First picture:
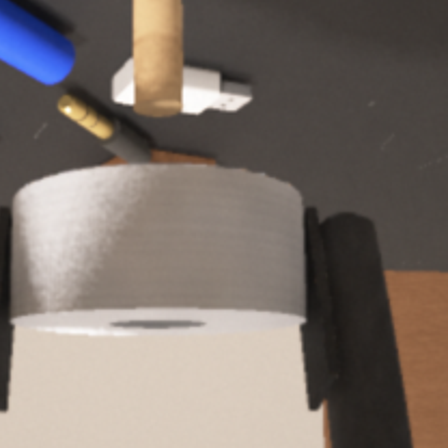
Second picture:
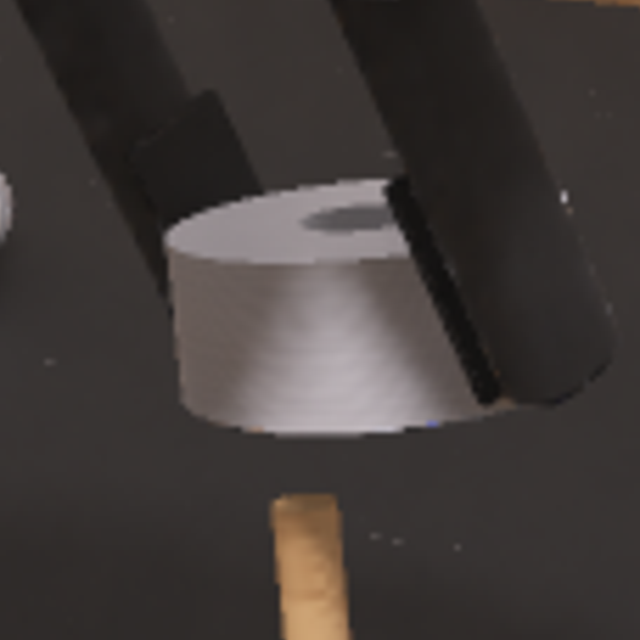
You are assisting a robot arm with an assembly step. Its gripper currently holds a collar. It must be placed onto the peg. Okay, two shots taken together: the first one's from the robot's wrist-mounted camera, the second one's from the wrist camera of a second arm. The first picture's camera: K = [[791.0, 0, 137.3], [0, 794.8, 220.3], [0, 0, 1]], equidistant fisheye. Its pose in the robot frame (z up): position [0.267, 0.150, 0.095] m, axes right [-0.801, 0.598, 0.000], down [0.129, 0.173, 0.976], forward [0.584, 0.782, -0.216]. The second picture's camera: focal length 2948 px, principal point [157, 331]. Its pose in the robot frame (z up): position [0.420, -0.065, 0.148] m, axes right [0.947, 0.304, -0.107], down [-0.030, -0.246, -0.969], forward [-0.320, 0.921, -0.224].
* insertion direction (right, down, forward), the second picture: [0.11, 0.97, 0.22]
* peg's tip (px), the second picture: [304, 503]
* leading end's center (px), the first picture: [157, 203]
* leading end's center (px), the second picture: [380, 380]
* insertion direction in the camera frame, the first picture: [0.00, -0.98, 0.22]

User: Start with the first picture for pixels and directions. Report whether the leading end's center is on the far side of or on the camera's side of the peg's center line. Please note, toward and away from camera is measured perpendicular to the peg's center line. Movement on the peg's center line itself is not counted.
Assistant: far side

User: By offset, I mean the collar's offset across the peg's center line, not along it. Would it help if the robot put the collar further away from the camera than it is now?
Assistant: No
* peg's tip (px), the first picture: [158, 107]
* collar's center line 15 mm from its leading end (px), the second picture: [368, 250]

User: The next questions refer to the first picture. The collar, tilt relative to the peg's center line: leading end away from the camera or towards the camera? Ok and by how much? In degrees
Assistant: 0°
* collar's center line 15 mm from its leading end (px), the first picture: [158, 299]

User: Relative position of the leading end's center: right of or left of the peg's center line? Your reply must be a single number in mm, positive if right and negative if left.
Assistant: -0.2
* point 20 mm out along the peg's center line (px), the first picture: [159, 243]
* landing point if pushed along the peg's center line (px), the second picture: [389, 475]
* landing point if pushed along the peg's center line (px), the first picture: [157, 135]

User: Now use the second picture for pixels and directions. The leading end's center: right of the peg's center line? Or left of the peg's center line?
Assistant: right

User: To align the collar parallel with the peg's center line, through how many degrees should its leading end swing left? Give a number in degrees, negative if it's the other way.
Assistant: 0
